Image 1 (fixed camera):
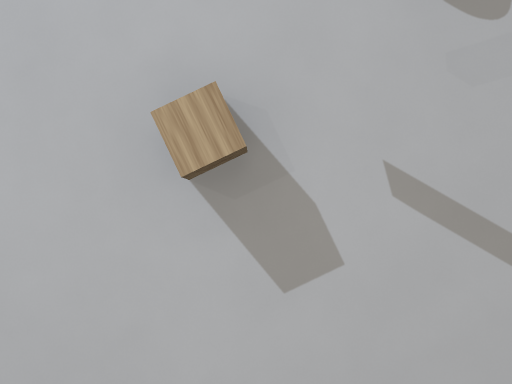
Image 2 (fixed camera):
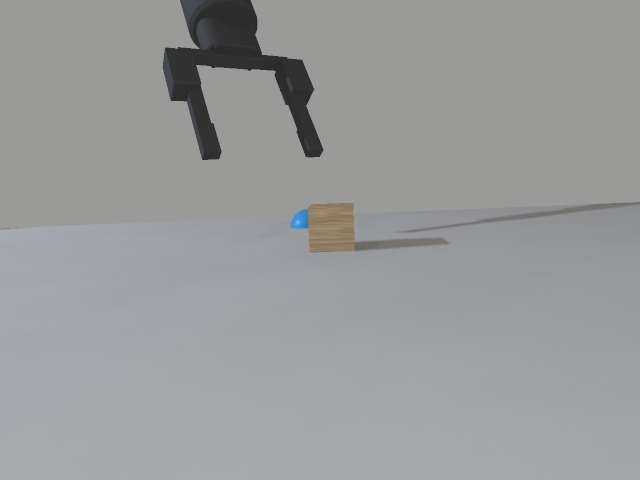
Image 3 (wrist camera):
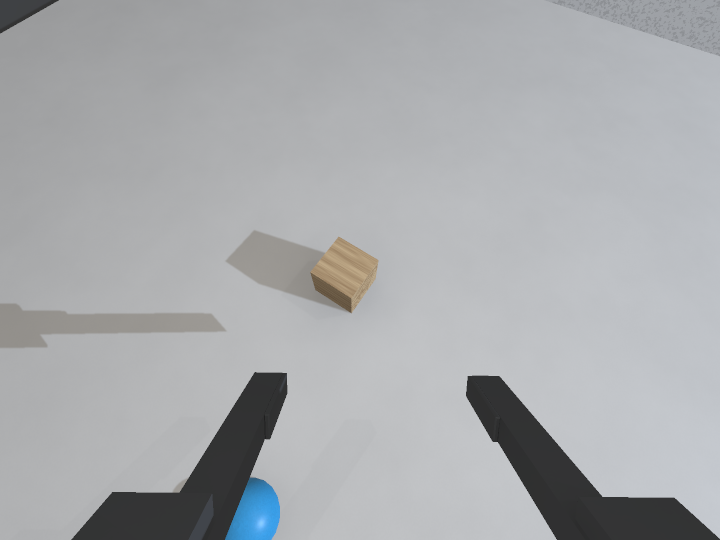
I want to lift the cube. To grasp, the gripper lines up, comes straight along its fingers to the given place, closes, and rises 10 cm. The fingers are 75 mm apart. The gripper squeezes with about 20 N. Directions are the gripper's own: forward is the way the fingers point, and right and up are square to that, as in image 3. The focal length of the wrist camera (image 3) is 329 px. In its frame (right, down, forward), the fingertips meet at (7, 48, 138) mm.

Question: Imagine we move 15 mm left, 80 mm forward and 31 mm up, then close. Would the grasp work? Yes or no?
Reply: Yes

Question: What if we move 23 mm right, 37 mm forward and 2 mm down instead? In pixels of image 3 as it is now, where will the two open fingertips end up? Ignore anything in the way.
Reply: (346, 350) and (487, 352)

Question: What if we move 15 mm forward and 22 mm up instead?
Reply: (293, 320) and (459, 323)

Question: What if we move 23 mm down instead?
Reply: (288, 432) and (462, 434)

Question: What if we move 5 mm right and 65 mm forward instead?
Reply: (317, 328) and (439, 330)

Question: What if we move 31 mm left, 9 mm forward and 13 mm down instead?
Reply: (222, 397) and (388, 400)
